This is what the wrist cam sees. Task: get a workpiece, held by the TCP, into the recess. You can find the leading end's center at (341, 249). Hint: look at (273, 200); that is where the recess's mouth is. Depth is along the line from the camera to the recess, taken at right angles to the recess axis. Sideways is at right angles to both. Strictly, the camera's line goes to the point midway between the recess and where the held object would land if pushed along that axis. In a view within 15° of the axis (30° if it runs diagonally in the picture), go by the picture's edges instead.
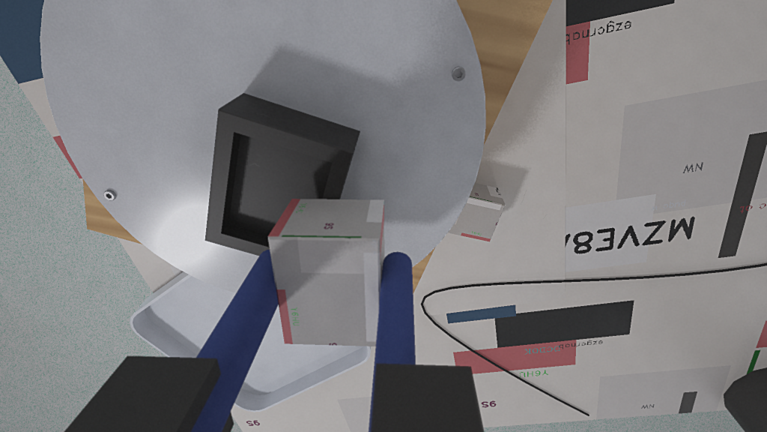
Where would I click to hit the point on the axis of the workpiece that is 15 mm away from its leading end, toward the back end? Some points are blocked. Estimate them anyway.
(334, 272)

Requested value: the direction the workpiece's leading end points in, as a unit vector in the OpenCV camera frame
[0.05, -0.44, 0.90]

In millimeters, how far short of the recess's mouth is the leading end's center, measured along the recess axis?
1.7 mm

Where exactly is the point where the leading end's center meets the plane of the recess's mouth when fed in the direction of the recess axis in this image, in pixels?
(341, 246)

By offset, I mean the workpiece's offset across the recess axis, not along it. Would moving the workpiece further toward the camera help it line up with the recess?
Yes

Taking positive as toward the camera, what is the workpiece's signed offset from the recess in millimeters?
-7.3 mm

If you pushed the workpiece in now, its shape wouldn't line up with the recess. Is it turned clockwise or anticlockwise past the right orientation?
It's turned anticlockwise past it.

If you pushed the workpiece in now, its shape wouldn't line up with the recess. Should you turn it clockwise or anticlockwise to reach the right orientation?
Turn it clockwise.

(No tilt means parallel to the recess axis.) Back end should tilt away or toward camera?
away
